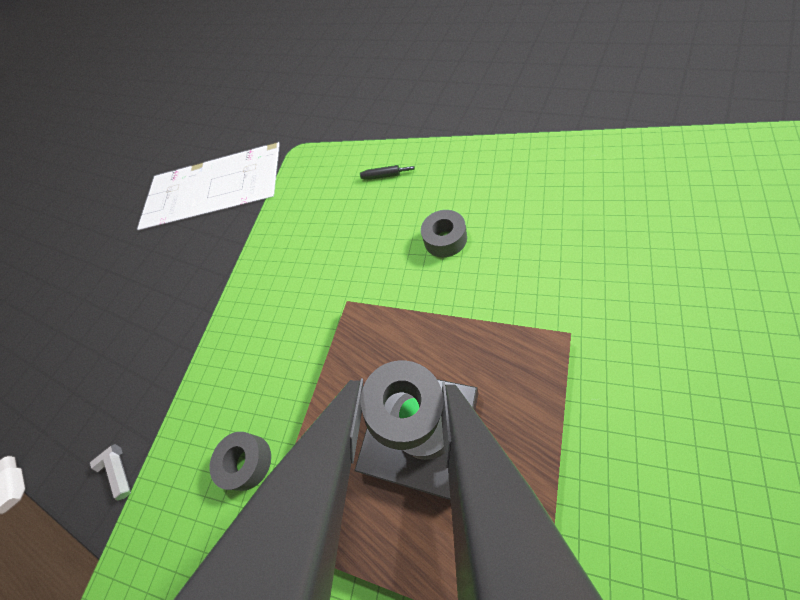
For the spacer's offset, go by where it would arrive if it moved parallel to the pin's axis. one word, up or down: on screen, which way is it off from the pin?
down
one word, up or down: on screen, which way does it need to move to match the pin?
up
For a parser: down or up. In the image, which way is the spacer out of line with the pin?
down
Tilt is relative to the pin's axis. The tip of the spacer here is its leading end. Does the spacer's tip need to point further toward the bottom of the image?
No
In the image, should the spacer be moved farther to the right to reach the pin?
Yes
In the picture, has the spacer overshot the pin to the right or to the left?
It has overshot to the left.
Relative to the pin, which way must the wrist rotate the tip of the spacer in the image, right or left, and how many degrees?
Right, 13.8 degrees
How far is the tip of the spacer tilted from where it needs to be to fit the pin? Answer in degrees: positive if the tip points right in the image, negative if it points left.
-13.8°
